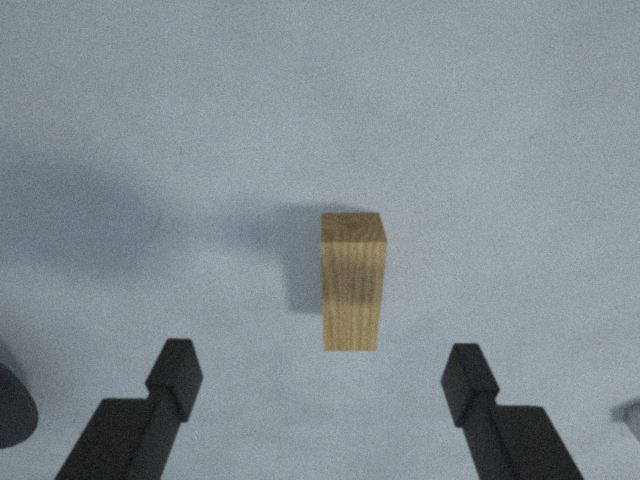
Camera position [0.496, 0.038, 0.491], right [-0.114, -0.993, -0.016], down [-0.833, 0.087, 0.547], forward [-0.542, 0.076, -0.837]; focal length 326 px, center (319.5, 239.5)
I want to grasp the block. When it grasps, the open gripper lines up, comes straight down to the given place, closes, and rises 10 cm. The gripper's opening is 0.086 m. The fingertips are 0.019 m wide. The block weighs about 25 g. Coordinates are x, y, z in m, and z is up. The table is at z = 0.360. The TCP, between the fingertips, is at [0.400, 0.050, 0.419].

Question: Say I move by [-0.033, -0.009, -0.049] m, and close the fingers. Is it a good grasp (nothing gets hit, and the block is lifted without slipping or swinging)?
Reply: Yes

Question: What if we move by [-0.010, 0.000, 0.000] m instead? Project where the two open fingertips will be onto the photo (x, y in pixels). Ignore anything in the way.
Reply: [207, 376] and [443, 380]

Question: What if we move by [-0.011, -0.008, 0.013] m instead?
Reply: [220, 411] and [480, 416]

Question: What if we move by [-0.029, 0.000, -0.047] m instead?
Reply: [247, 317] and [413, 319]
